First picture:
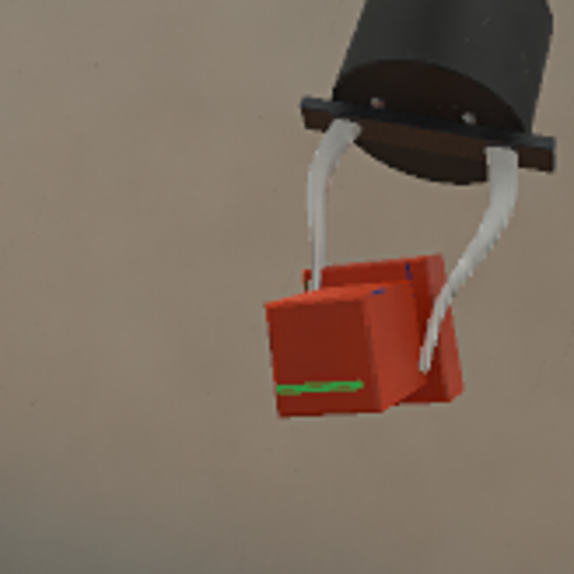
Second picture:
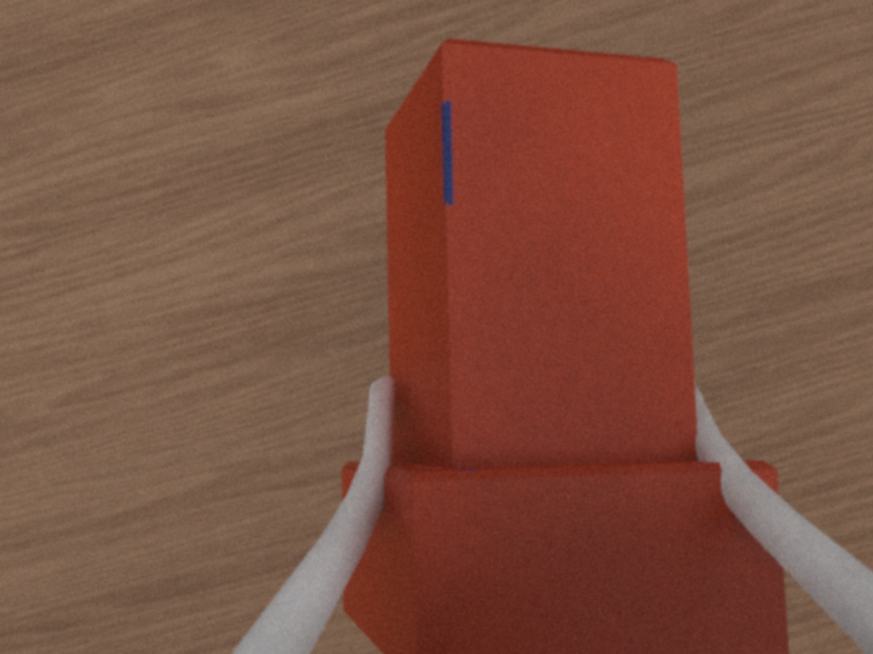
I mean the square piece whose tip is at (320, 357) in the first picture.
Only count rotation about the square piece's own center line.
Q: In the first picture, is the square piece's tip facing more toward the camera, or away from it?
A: Toward
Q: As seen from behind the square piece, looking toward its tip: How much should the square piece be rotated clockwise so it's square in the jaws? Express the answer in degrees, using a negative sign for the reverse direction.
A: -18
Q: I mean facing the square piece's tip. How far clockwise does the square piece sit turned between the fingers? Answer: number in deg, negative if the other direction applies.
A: -18
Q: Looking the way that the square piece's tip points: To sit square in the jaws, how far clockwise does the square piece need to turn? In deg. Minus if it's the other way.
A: -18
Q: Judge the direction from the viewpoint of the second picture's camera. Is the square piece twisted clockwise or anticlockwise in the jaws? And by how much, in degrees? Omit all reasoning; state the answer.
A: 18° clockwise
